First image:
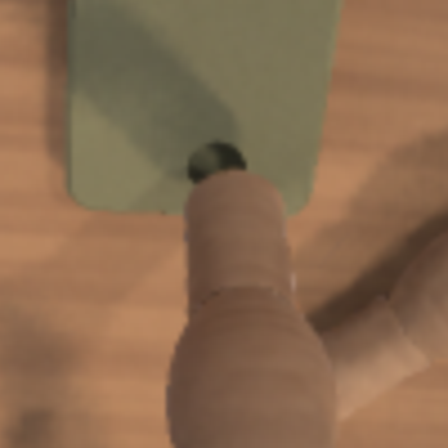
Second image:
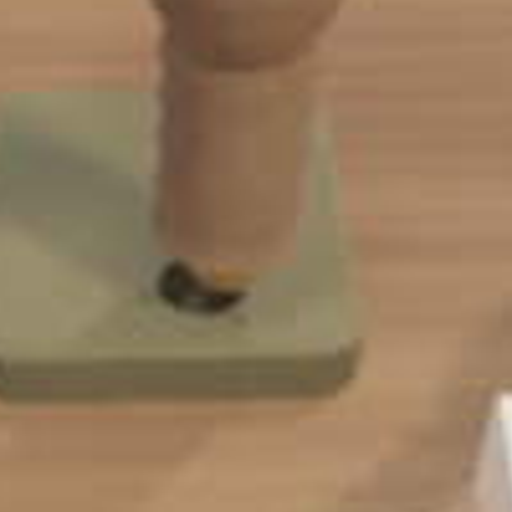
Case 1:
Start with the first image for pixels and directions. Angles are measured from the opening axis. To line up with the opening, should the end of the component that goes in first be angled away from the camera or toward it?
away
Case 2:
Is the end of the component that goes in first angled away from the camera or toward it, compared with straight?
toward
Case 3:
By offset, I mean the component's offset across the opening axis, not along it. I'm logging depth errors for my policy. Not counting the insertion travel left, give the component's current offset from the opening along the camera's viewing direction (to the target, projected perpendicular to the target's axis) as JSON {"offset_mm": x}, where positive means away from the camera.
{"offset_mm": 2}
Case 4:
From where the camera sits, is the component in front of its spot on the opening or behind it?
behind
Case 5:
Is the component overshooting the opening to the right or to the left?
right
